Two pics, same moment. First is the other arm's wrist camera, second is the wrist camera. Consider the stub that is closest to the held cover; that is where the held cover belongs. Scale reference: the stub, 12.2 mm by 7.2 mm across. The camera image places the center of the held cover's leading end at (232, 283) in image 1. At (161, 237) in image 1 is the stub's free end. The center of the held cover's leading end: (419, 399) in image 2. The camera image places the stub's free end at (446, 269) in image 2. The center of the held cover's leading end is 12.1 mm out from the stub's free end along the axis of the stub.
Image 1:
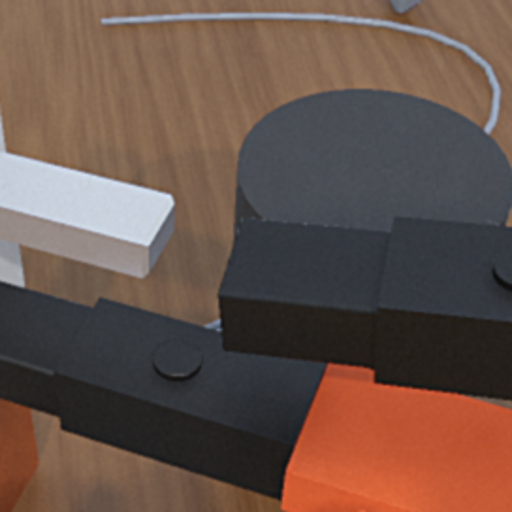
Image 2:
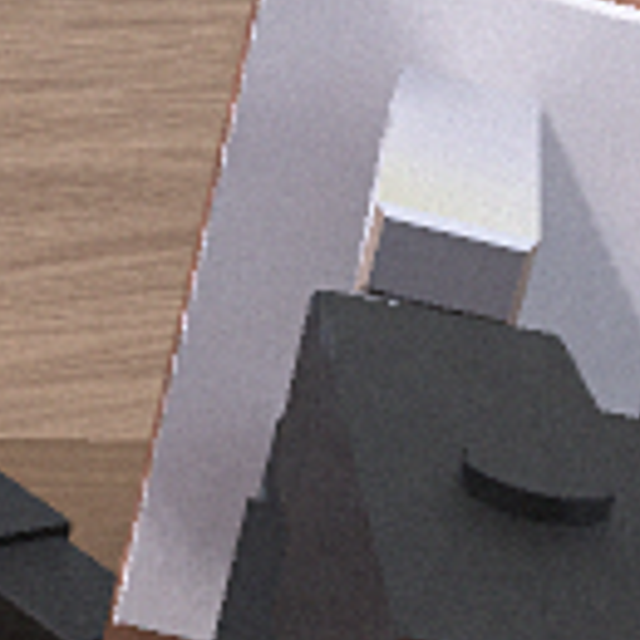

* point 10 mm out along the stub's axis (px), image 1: (221, 253)
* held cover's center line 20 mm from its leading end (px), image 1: (358, 297)
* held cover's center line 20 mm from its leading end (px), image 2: (451, 495)
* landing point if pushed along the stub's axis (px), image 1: (161, 264)
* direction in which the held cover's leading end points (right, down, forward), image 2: [-0.14, -0.26, 0.95]

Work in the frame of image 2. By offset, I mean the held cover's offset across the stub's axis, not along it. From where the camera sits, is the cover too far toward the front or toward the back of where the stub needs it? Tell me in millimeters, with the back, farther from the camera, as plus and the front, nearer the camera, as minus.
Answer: +5.6 mm

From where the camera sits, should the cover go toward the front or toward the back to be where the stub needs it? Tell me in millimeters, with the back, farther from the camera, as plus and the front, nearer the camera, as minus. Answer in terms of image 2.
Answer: -5.6 mm
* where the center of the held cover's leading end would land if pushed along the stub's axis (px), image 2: (426, 339)
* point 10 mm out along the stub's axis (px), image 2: (441, 315)

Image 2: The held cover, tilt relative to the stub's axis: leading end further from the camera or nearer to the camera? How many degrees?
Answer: 5° further

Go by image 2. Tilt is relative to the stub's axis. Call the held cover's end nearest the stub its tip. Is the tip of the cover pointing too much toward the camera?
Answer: No
